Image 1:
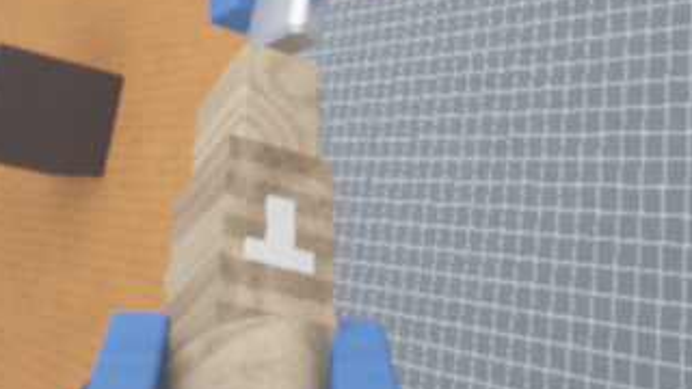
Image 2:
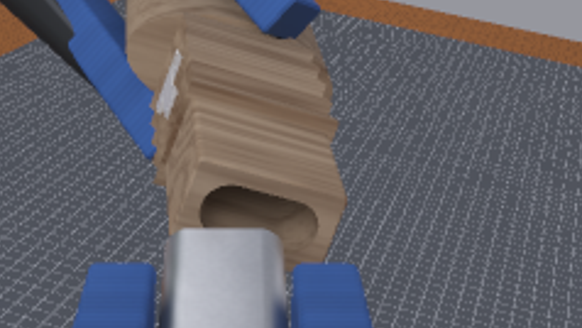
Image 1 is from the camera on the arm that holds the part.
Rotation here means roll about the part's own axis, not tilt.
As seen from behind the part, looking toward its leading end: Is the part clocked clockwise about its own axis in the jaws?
yes

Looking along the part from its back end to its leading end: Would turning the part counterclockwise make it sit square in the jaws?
yes
